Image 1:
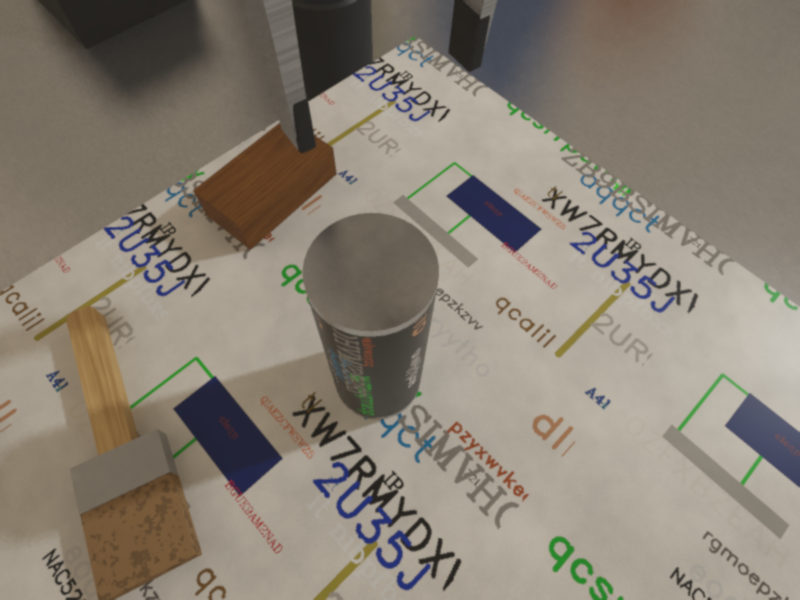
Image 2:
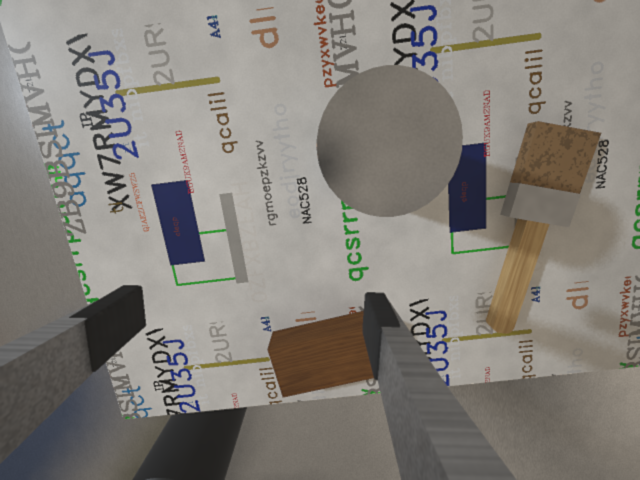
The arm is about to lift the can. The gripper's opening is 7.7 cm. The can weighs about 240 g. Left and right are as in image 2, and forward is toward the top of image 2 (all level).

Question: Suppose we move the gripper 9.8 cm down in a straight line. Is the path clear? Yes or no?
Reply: Yes
